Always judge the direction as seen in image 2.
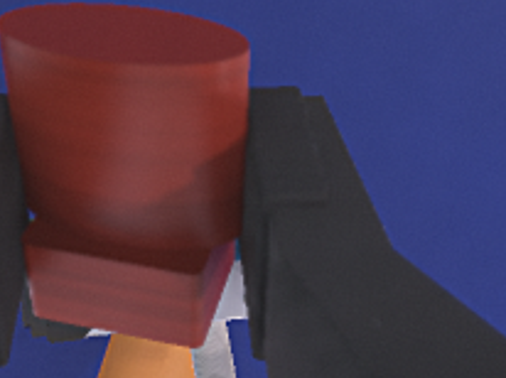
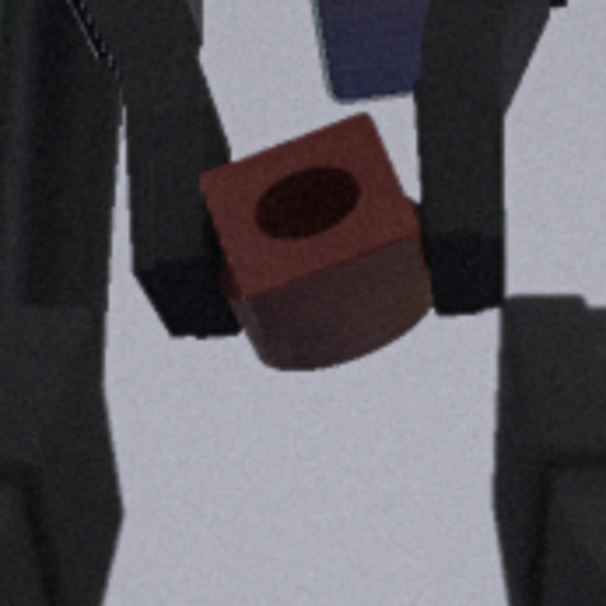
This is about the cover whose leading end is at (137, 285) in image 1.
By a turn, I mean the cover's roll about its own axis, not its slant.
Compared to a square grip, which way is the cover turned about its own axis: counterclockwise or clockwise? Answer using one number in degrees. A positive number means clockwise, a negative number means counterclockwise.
-17

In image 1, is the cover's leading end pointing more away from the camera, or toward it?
Away
